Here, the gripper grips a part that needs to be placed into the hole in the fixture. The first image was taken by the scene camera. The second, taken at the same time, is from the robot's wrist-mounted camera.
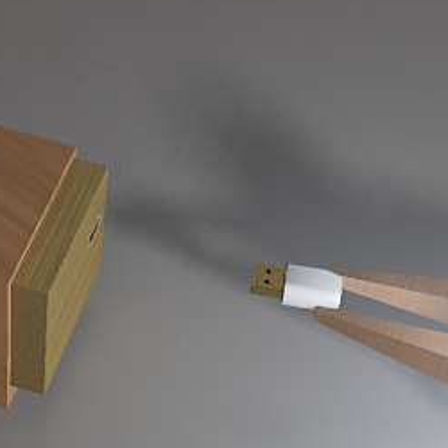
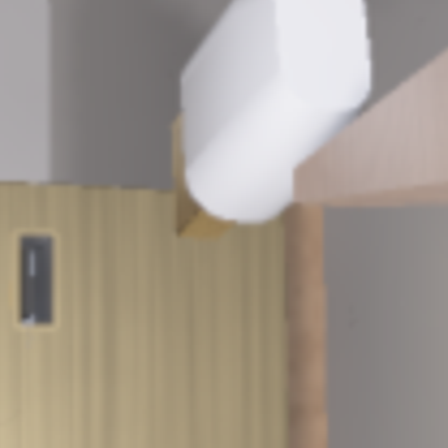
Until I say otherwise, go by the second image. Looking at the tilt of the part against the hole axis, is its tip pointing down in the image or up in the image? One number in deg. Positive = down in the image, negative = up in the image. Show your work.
Tip at [194, 181]
30 mm back along its center line: [306, 54]
If it were straight, that would be at [311, 103]
The difference has a component of 50.5 px up in the image
At about 11.75 px/mm, that's 50.5 / 11.75 = 4.3 mm
Its rear end leans asin(4.3 / 30) = 8° that way, so its tip points down in the image
Answer: 8

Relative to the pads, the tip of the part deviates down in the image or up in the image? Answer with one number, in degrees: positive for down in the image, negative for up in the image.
8

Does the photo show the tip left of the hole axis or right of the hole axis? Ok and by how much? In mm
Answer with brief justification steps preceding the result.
Tip at [194, 181], hole at [36, 279]
Gap along the axis ≈ 62.9 mm
Pushed straight in, it lands at [48, 280]
Its miss has a component of 12.4 px right
Scale that way ≈ 7.13 px/mm
Offset = 12.4 / 7.13 = 1.7 mm
Answer: Right, 1.7 mm

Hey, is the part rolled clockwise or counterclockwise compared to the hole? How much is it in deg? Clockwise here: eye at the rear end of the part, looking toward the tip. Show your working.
Across its tip, its midline runs from [172, 179] to [216, 183]
Matched to the hole, that would run from [172, 180] to [216, 183]
So it's rolled about 2° clockwise
Answer: Clockwise, 2 degrees
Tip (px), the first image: [252, 278]
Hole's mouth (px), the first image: [93, 231]
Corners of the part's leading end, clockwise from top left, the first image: [254, 262], [251, 285], [249, 293], [252, 271]
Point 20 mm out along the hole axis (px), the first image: [143, 245]
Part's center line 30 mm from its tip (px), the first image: [330, 291]
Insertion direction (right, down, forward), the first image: [-0.96, -0.26, 0.13]
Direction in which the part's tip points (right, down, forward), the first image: [-0.99, -0.16, 0.03]
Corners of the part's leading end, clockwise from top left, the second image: [170, 124], [213, 128], [218, 240], [175, 237]
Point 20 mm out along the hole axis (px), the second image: [71, 254]
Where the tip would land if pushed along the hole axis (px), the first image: [93, 234]

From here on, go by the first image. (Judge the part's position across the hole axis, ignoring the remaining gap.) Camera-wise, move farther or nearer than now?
Nearer

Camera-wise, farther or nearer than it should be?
Farther
